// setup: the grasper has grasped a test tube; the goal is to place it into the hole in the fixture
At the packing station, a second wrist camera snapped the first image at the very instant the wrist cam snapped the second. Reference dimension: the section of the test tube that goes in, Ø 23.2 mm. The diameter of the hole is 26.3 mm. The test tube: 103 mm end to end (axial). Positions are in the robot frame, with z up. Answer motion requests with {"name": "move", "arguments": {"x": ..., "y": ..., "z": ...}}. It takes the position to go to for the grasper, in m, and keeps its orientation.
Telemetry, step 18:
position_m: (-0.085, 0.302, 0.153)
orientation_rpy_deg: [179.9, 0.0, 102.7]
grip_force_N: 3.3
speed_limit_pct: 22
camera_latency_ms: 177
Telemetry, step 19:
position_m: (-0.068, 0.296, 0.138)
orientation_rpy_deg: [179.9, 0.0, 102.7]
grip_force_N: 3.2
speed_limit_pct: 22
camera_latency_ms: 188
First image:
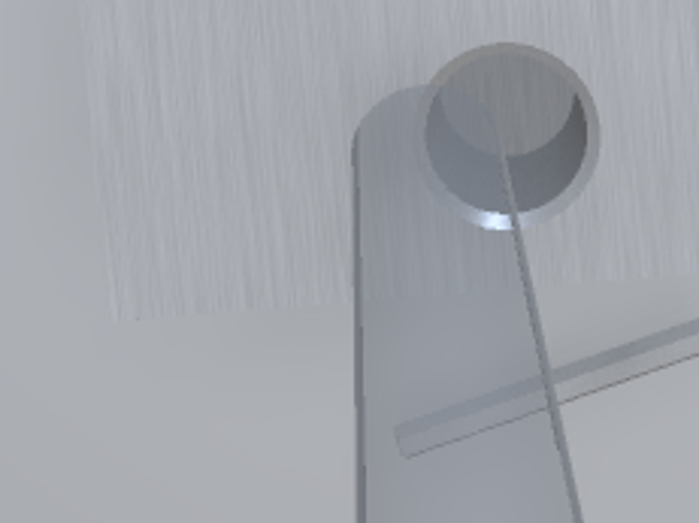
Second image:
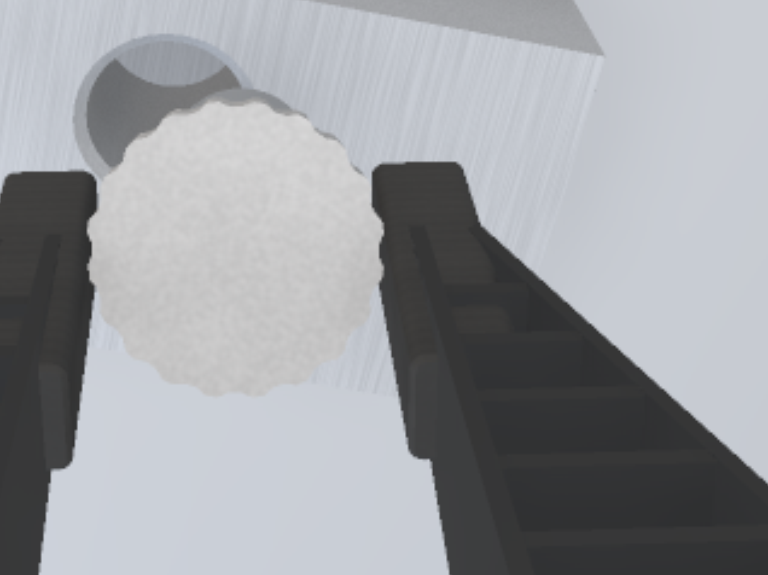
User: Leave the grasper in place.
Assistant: {"name": "move", "arguments": {"x": -0.068, "y": 0.296, "z": 0.138}}
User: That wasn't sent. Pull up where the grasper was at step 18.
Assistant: (-0.085, 0.302, 0.153)
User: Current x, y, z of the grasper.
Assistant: (-0.068, 0.296, 0.138)
